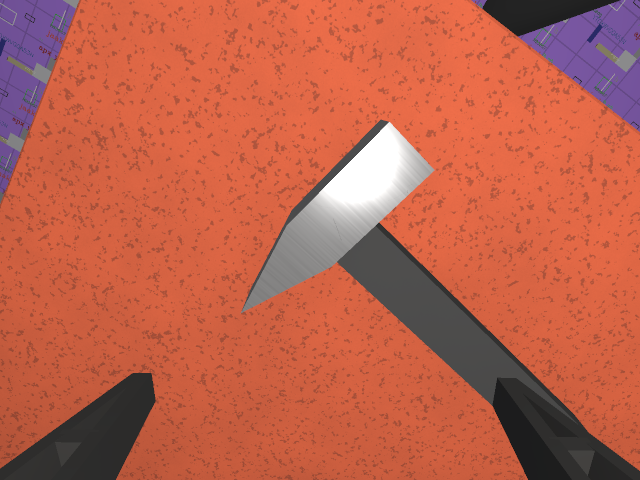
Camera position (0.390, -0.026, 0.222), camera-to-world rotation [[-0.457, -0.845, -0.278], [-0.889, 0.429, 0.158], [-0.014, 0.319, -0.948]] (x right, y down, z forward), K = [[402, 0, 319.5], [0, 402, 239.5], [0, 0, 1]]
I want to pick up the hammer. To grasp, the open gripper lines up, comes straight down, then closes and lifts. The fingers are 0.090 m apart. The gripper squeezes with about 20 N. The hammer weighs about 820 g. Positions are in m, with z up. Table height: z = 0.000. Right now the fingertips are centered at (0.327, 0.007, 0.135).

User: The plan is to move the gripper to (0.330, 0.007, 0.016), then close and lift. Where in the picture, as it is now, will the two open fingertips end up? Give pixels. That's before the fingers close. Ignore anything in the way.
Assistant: (240, 237) and (406, 238)

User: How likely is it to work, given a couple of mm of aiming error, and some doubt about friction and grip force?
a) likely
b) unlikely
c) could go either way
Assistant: b

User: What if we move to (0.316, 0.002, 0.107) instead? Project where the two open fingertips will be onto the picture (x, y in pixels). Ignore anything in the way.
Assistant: (218, 351) and (489, 355)

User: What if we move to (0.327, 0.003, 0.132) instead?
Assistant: (170, 375) and (506, 380)

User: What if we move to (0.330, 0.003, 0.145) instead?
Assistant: (142, 400) and (524, 405)
